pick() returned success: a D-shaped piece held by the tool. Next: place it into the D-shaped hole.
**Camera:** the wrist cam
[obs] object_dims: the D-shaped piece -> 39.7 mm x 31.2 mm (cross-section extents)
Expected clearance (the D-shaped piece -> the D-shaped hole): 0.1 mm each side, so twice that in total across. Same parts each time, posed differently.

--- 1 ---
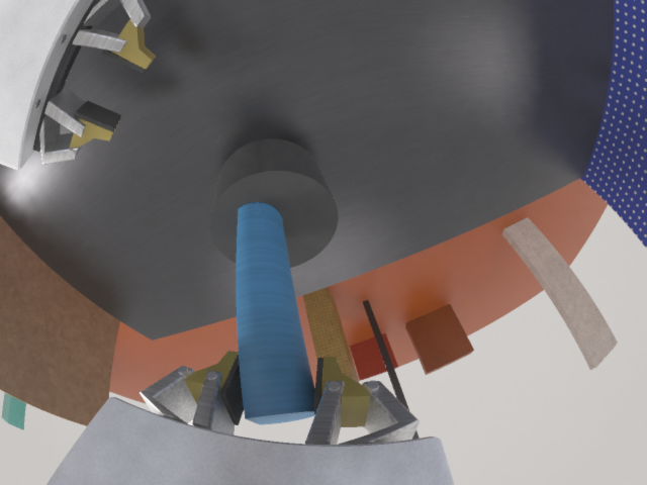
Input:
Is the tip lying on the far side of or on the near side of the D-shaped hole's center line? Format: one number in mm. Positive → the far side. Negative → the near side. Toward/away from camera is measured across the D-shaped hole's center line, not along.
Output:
0.1
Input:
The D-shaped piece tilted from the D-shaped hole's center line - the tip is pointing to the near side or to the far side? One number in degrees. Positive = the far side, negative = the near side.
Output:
0.0
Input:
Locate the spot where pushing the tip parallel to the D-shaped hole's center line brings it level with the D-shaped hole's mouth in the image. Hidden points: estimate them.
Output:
[256, 223]

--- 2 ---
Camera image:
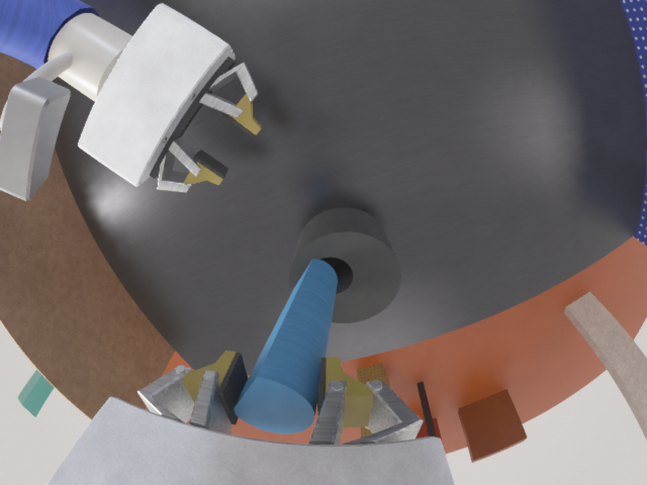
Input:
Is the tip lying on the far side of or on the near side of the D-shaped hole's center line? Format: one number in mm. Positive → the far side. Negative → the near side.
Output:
1.2
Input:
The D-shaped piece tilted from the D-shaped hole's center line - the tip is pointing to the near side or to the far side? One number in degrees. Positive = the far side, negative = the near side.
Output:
11.2
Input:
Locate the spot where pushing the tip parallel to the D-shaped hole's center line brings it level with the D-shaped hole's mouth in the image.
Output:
[314, 277]

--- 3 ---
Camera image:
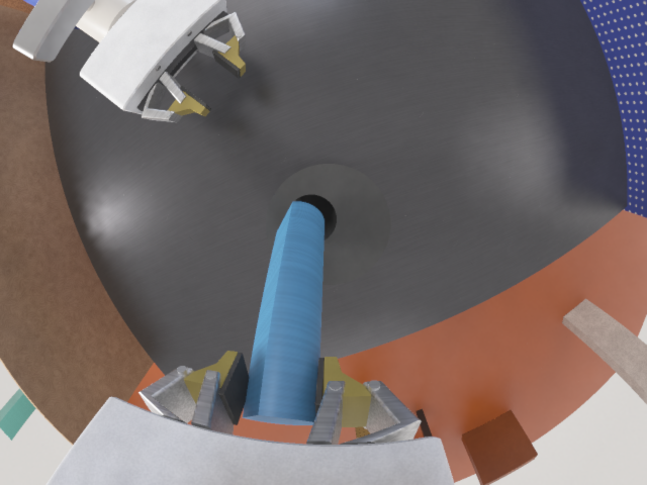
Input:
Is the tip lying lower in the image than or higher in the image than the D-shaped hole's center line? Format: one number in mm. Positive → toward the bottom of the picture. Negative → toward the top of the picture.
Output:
0.3
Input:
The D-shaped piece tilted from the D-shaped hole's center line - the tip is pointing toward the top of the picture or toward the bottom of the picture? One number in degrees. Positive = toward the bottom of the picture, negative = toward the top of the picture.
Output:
-26.5
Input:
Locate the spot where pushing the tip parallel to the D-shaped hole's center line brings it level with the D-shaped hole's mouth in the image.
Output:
[299, 220]

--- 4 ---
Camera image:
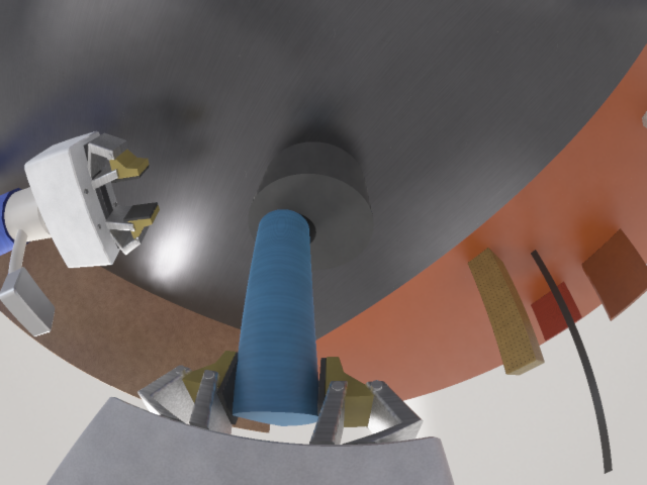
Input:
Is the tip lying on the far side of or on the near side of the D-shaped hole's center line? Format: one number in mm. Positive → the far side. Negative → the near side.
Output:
-5.5
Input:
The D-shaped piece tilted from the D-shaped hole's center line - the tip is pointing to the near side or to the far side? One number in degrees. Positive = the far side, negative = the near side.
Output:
5.2
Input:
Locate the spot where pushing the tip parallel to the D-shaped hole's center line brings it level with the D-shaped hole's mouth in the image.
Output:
[284, 225]

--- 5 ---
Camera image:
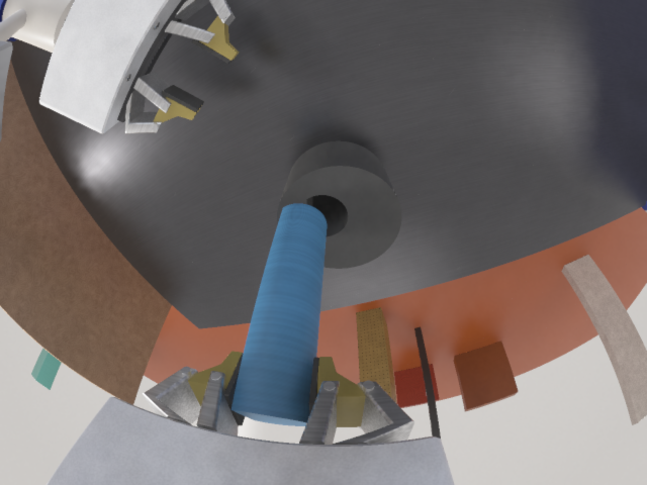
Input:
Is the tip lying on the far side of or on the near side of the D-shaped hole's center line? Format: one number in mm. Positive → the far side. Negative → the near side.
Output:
2.1
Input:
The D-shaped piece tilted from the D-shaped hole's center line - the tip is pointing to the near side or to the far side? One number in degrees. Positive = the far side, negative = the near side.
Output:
-3.4
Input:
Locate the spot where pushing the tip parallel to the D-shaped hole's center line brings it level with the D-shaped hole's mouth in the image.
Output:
[302, 217]

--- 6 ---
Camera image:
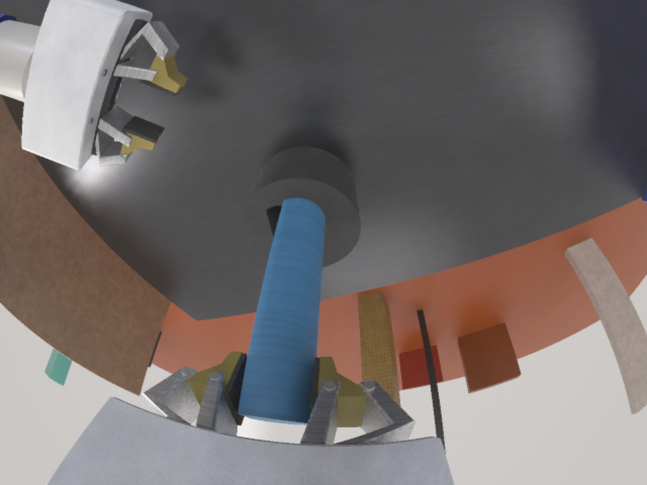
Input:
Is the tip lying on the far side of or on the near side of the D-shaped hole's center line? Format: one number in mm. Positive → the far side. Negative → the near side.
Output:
-19.8
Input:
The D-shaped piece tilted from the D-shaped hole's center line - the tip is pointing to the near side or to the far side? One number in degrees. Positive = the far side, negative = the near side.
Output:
-2.0
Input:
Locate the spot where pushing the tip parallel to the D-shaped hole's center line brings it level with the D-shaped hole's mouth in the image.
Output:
[300, 208]

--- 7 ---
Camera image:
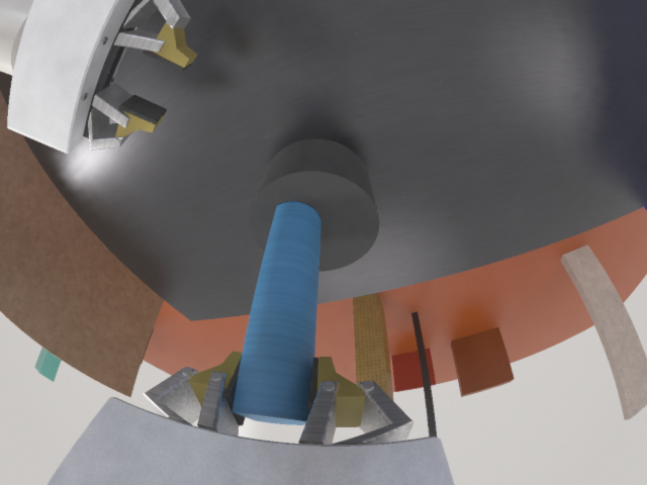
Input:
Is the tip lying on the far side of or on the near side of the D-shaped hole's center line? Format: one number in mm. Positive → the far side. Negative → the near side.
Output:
0.0
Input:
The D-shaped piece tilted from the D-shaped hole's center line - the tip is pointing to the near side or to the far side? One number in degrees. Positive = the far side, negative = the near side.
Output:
0.0
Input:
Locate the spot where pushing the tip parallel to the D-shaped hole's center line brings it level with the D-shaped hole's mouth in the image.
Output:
[294, 222]

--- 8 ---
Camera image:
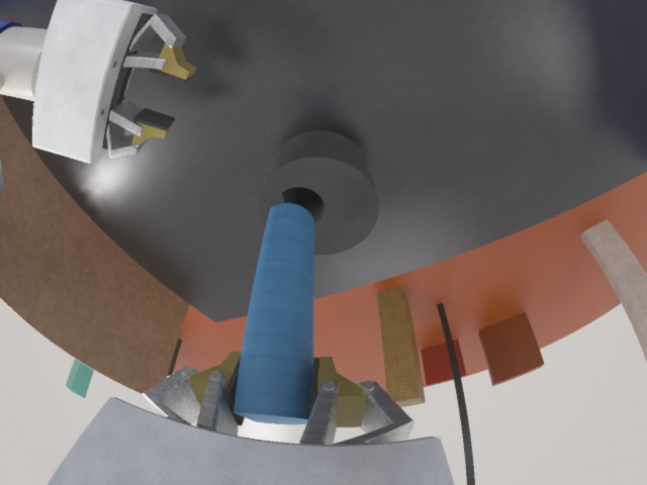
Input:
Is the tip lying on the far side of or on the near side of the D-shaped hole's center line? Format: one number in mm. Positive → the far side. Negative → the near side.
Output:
2.0
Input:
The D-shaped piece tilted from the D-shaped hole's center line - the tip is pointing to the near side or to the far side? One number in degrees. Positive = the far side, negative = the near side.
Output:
1.1
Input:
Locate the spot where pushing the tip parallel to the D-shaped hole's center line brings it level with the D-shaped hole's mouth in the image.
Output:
[291, 208]
